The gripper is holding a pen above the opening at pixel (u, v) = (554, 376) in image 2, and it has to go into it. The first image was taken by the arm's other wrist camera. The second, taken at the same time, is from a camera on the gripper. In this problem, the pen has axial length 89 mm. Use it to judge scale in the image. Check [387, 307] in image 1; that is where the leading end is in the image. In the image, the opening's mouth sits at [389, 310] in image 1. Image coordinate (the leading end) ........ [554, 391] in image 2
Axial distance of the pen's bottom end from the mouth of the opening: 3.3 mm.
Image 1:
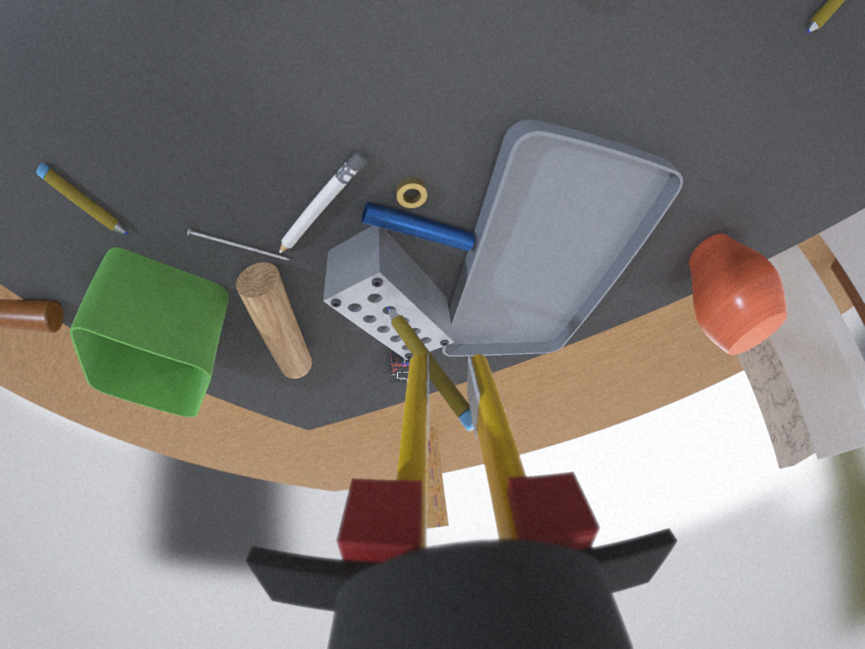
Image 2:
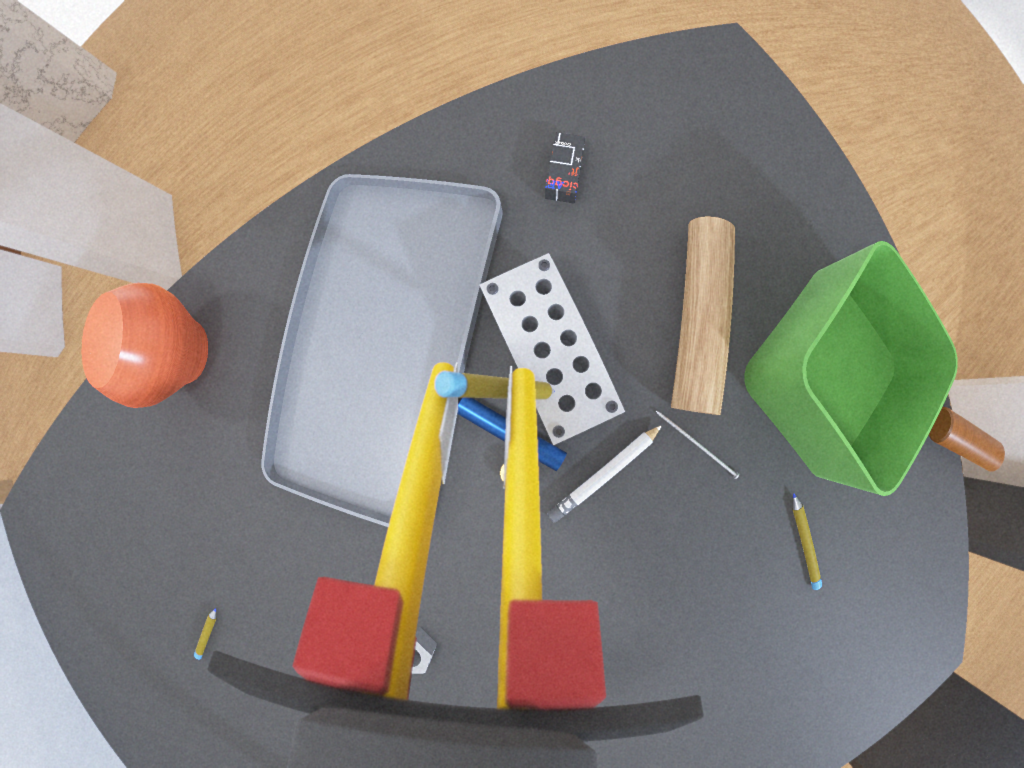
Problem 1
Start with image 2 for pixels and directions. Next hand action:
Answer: Tilt the pen's rear end 26° right, pivoting on its leading end. Shift the pen 8 mm up in the image. Then push it straight in.
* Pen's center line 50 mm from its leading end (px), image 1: [432, 369]
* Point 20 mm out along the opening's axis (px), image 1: [391, 337]
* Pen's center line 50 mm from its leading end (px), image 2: [503, 388]
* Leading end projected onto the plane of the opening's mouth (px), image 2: [554, 391]
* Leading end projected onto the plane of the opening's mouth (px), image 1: [387, 302]
